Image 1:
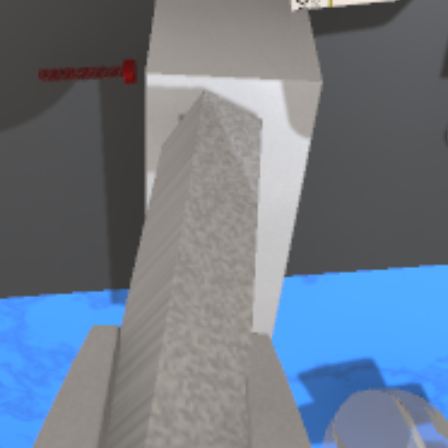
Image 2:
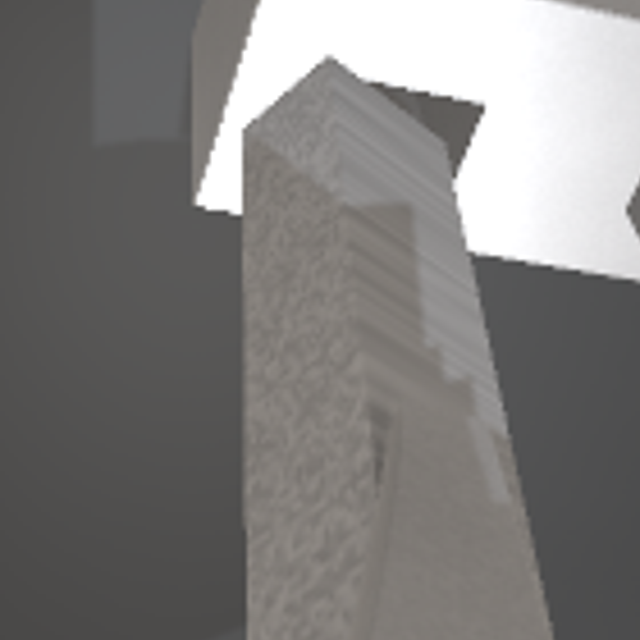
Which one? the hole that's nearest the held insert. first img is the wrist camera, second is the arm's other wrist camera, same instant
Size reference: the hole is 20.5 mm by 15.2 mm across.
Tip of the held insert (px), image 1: (210, 132)
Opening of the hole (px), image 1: (210, 148)
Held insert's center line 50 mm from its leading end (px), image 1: (183, 325)
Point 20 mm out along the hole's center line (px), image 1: (209, 213)
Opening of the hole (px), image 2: (390, 138)
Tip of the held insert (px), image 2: (345, 135)
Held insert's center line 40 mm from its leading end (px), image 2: (375, 400)
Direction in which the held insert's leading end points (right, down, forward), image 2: [-0.11, -0.55, 0.83]
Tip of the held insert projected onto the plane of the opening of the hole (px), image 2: (344, 130)
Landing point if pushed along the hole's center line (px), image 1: (210, 129)
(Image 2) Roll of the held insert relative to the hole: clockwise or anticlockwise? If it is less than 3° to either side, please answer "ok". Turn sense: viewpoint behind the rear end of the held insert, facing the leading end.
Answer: Clockwise
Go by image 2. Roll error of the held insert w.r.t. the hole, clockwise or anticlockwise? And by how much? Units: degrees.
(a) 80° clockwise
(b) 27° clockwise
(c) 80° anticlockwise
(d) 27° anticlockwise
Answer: b
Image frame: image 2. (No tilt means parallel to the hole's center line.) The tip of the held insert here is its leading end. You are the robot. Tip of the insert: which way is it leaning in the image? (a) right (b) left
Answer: a
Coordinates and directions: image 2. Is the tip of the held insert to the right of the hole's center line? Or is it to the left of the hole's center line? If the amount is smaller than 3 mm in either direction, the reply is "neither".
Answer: Left
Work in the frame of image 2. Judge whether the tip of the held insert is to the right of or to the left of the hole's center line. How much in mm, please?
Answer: Left, 5 mm
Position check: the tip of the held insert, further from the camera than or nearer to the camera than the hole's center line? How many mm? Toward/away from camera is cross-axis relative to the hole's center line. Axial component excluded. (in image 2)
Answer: Nearer, 3 mm
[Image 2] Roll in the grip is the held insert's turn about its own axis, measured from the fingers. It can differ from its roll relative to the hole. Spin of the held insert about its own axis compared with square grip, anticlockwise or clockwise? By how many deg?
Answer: Clockwise, 27°
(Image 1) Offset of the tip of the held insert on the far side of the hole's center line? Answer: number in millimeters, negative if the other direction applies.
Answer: -6
